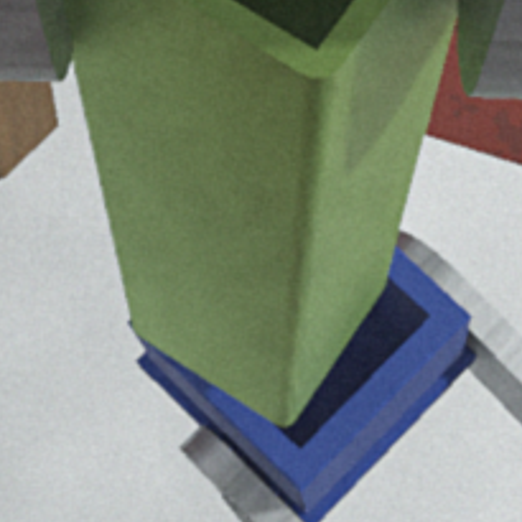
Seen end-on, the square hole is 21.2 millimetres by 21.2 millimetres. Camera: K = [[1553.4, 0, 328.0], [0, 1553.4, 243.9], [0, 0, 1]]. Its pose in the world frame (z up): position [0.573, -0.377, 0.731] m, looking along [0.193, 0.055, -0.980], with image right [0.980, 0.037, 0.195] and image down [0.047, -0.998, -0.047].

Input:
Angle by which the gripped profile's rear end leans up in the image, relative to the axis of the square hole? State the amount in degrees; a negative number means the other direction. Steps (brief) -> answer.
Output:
Tip at [259, 302]
50 mm back along its center line: [266, 94]
If it were straight, that would be at [215, 139]
The difference has a component of 46.6 px up in the image
At about 12.64 px/mm, that's 46.6 / 12.64 = 3.7 mm
Its rear end leans asin(3.7 / 50) = 4° that way, so its tip points down in the image
Answer: 4

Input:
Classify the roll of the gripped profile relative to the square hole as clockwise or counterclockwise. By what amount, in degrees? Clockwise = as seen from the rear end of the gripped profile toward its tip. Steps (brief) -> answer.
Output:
Across its tip, its midline runs from [180, 252] to [339, 353]
Matched to the square hole, that would run from [193, 238] to [328, 367]
So it's rolled about 11° counterclockwise
Answer: counterclockwise, 11 degrees

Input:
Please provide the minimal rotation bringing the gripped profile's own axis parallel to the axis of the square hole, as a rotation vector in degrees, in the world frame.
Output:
[4, -4, 2]

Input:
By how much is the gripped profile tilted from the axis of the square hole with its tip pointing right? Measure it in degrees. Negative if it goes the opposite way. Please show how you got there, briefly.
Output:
Tip at [259, 302]
50 mm back along its center line: [266, 94]
If it were straight, that would be at [215, 139]
The difference has a component of 49.5 px right
At about 13.45 px/mm, that's 49.5 / 13.45 = 3.7 mm
Its rear end leans asin(3.7 / 50) = 4° that way, so its tip points left
Answer: -4

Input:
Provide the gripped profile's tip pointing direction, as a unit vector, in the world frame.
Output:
[0.15, -0.30, -0.94]

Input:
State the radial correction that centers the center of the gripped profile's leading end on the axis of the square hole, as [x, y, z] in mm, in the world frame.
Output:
[3.5, 1.5, 0.5]

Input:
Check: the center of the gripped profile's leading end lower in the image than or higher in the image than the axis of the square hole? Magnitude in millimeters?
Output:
lower, 1.4 mm

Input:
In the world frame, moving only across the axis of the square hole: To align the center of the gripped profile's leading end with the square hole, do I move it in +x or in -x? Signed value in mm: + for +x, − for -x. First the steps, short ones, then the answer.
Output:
Move right ≈ 3.6 mm, along [0.98, 0.04, 0.22]
Move down in the image ≈ -1.4 mm, along [-0.01, -0.97, 0.23]
x: 3.6 × 0.98 + -1.4 × -0.01 = 3.5 mm
Answer: 3.5

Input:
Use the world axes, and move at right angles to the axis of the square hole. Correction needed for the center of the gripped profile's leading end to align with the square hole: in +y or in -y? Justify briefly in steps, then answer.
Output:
Move right ≈ 3.6 mm, along [0.98, 0.04, 0.22]
Move down in the image ≈ -1.4 mm, along [-0.01, -0.97, 0.23]
y: 3.6 × 0.04 + -1.4 × -0.97 = 1.5 mm
Answer: +y
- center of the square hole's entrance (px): [299, 318]
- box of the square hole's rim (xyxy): [167, 192, 431, 450]
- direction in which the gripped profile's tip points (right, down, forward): [-0.05, 0.35, 0.94]
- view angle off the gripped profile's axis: 18 degrees
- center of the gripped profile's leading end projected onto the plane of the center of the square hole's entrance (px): [267, 330]
